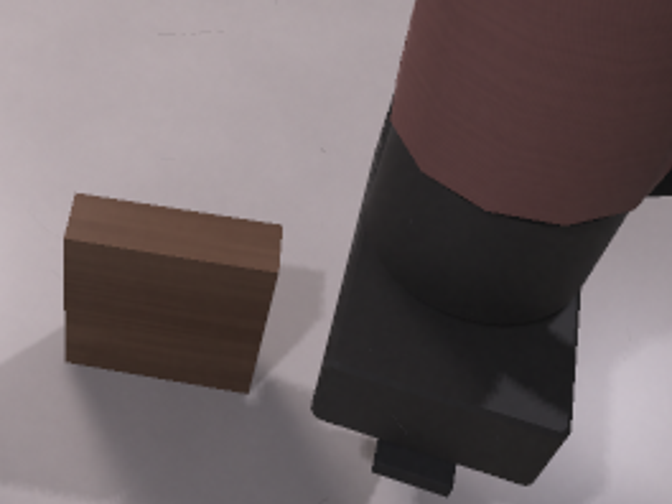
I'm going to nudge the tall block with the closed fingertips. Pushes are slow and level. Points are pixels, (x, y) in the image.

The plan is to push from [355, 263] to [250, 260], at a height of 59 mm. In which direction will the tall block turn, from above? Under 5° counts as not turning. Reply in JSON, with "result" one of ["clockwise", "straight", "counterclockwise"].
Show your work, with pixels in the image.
In the image, it goes mostly left.
The center of mass is at [166, 298]. Projected to the push's height, it's at [171, 258].
The push's line passes through the center of mass.
Pushing left, through the center of mass, slides it with almost no turn.
Answer: {"result": "straight"}
